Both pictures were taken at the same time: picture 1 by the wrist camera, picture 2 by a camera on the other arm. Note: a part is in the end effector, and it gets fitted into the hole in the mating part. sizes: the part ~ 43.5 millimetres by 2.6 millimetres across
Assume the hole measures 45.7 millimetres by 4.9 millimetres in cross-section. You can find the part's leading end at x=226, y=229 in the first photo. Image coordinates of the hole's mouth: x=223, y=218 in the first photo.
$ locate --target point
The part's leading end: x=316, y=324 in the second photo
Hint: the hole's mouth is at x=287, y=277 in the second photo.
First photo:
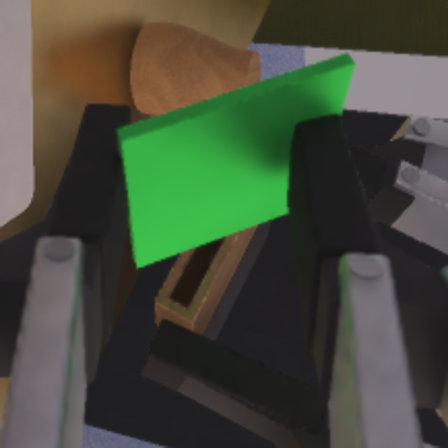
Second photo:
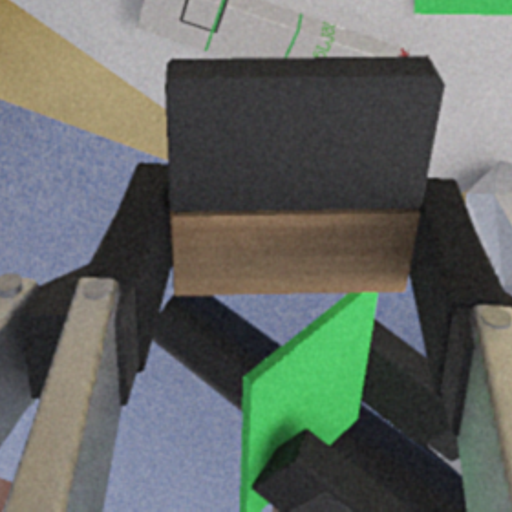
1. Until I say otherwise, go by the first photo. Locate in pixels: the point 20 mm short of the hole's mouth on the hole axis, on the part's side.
x=226, y=180
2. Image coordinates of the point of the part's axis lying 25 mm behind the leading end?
x=231, y=177
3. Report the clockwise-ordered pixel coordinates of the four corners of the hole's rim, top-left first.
x=254, y=140, x=271, y=148, x=187, y=307, x=168, y=297
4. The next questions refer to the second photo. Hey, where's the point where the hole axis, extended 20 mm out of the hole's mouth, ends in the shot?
x=283, y=337
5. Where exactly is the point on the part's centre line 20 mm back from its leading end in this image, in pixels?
x=310, y=380
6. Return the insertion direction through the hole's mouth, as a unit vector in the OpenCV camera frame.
[0.00, -0.86, -0.52]
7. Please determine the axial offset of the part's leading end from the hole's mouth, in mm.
11 mm
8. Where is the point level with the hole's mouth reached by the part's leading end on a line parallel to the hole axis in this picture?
x=320, y=290
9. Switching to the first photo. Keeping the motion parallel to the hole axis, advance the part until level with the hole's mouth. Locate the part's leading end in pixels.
x=224, y=249
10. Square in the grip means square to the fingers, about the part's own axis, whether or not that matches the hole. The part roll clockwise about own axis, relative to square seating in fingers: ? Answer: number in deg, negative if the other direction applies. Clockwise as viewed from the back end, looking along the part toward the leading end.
-23.9
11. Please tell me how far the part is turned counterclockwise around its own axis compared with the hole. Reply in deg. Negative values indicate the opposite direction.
-40.5
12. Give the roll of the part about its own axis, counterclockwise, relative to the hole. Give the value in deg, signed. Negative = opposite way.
-40.5
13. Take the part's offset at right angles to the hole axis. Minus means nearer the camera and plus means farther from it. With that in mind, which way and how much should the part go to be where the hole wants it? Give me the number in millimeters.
+8 mm
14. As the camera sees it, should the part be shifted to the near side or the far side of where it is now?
the far side
